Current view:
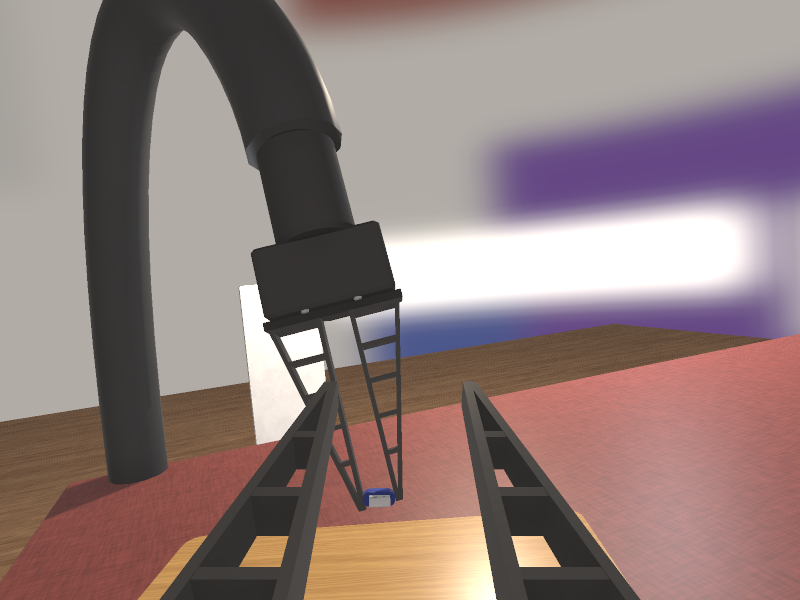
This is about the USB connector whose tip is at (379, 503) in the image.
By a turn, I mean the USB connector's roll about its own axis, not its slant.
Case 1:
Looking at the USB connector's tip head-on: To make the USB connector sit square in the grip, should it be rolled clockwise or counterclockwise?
counterclockwise
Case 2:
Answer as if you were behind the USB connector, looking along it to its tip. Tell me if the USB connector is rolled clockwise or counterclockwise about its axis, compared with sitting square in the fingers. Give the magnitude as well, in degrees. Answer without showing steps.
14° counterclockwise
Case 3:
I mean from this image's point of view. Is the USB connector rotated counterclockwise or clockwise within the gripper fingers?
clockwise
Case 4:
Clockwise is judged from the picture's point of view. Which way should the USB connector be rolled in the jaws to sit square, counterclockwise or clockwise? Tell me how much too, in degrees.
14° counterclockwise
